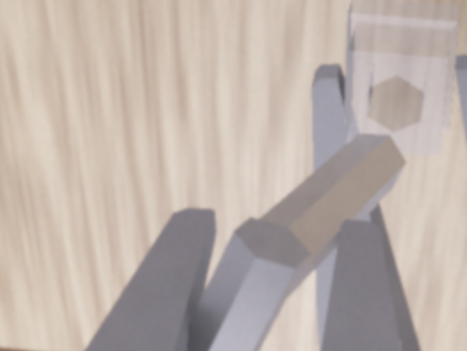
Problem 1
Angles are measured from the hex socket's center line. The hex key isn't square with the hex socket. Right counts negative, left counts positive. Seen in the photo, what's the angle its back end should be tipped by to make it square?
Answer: -15°
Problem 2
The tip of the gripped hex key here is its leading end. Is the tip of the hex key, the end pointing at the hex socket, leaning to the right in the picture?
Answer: Yes
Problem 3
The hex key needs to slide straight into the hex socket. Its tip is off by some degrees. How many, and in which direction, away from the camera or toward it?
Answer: 5 degrees, away from the camera.
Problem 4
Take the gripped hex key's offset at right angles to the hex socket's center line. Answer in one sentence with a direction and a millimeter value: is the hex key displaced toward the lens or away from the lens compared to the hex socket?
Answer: It is displaced 0.9 mm away from the lens.
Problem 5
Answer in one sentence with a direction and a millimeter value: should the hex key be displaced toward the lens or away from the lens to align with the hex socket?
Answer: It should be displaced 0.9 mm toward the lens.
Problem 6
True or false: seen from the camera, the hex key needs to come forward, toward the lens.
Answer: True
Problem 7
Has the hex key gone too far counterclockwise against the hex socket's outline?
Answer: No
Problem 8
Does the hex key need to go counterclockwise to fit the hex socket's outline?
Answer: Yes
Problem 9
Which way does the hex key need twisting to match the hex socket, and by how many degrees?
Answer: Counterclockwise, 23°
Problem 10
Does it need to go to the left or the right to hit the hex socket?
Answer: right
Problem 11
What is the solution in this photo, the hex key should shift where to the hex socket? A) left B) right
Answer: B
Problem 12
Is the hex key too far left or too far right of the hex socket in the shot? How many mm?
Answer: Left, 1.4 mm
